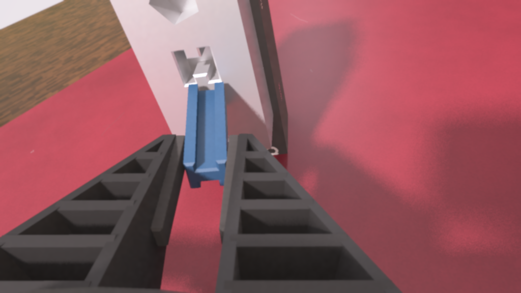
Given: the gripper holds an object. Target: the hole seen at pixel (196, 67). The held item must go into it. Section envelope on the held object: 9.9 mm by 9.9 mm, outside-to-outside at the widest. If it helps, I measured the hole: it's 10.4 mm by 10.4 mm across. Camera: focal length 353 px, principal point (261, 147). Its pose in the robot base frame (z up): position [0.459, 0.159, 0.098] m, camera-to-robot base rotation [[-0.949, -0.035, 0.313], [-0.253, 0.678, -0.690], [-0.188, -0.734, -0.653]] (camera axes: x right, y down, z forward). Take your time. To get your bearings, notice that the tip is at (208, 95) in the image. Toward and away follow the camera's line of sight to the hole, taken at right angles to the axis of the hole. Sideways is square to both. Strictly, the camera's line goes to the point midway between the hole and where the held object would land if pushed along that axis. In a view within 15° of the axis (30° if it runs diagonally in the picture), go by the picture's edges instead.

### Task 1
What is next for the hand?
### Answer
Tilt the object's rear end 11° to the left and 2° nearer to the camera, pivoting on its tip. Turn it 10° anticlockwise, as seen from its rear end. Shift the object 5.6 mm to the left and 6.9 mm nearer to the camera. Then guide it straight in.
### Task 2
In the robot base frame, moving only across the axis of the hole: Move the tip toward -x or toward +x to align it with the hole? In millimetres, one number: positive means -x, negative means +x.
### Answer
-0.9
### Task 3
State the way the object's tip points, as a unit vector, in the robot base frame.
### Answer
[0.32, -0.94, 0.13]
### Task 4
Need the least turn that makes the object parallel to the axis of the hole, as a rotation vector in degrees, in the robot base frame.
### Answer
[8, 2, -8]
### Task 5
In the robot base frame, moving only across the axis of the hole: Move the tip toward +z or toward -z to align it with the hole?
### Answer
+z
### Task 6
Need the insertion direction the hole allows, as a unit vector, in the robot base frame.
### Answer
[0.20, -0.98, 0.00]
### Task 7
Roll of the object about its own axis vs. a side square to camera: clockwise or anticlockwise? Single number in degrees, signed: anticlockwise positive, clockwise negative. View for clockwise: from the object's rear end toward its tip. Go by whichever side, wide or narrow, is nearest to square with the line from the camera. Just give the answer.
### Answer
+7
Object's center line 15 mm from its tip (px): (208, 131)
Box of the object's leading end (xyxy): [191, 82, 224, 107]
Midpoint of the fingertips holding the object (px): (208, 143)
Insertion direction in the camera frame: [0.06, -0.67, 0.74]
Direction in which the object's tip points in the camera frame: [-0.10, -0.75, 0.66]
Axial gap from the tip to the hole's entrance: 1.3 mm
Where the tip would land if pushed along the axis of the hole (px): (209, 92)
